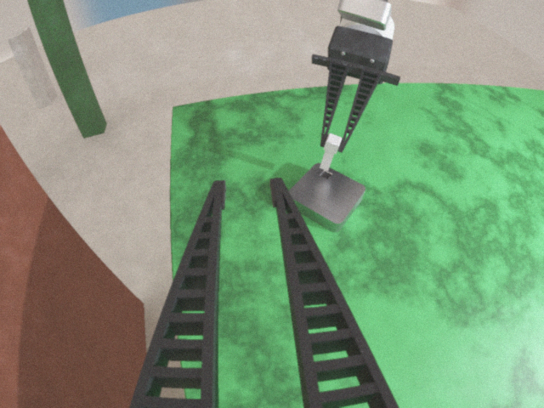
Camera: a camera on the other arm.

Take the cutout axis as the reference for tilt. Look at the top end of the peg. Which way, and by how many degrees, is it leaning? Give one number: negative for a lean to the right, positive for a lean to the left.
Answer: -6.6°
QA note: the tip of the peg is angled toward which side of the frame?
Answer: Left
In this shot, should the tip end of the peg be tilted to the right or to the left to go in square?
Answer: It should be tilted to the right.
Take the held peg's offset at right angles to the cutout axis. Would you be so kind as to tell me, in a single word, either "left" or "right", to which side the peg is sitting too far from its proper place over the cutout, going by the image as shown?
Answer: left
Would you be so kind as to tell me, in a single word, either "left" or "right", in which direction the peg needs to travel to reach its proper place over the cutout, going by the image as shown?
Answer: right
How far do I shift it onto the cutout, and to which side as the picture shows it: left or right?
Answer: 2.9 mm to the right
